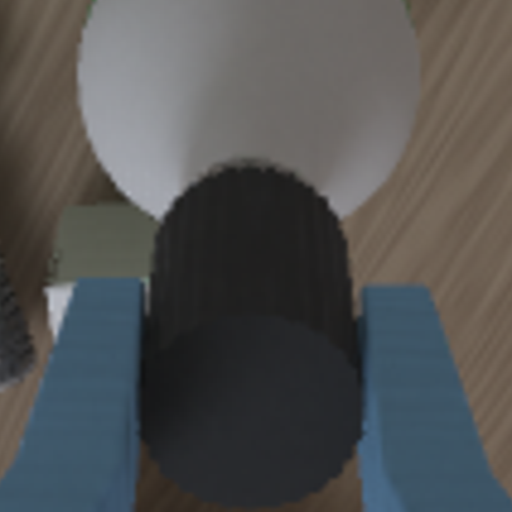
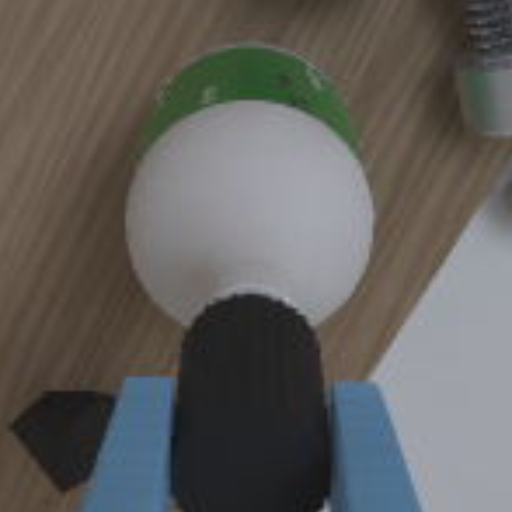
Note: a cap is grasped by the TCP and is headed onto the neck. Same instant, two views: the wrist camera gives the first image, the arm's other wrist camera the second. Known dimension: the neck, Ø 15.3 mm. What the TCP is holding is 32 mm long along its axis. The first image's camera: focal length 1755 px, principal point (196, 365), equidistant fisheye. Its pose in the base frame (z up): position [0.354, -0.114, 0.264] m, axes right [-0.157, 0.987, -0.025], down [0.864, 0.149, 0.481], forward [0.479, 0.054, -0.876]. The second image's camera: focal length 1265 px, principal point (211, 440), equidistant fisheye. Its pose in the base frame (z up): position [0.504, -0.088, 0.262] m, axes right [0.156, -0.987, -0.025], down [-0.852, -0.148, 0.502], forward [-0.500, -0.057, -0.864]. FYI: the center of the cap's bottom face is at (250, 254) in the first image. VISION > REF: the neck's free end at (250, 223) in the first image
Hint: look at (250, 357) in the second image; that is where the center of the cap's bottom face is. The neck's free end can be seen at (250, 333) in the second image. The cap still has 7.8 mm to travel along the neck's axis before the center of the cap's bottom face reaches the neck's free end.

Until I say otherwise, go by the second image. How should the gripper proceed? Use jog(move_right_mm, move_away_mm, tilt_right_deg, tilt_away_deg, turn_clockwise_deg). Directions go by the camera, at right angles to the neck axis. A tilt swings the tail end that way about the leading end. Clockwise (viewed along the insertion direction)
jog(0.0, 0.0, 0, 0, 0)
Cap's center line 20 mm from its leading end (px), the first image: (251, 348)
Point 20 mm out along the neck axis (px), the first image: (250, 309)
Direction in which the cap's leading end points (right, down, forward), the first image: [0.03, -0.48, 0.88]
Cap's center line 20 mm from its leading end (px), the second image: (250, 427)
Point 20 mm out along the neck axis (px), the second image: (250, 398)
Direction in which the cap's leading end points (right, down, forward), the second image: [0.03, -0.50, 0.86]
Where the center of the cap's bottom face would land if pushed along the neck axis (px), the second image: (250, 333)
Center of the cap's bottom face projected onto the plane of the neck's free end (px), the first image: (250, 223)

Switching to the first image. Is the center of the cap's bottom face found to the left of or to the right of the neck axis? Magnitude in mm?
0.0 mm
